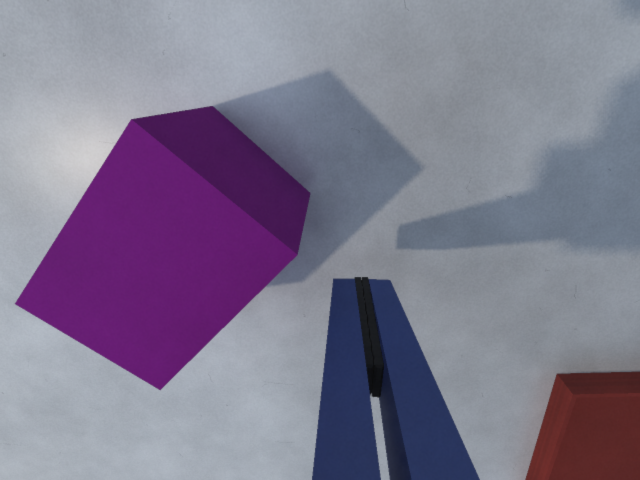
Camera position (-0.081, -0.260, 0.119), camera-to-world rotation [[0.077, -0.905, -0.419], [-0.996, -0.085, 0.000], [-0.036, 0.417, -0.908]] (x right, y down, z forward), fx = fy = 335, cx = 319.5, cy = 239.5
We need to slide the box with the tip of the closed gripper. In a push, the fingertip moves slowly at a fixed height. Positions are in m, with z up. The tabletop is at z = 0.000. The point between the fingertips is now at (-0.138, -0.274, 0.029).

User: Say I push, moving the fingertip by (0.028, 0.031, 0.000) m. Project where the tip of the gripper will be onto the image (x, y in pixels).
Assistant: (262, 194)

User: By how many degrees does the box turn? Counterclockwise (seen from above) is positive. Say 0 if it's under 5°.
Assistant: 29

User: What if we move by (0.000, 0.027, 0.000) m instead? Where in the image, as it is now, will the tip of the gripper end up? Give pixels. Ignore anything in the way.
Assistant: (274, 281)

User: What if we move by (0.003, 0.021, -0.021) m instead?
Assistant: (301, 246)

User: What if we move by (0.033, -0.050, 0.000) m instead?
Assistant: (558, 204)
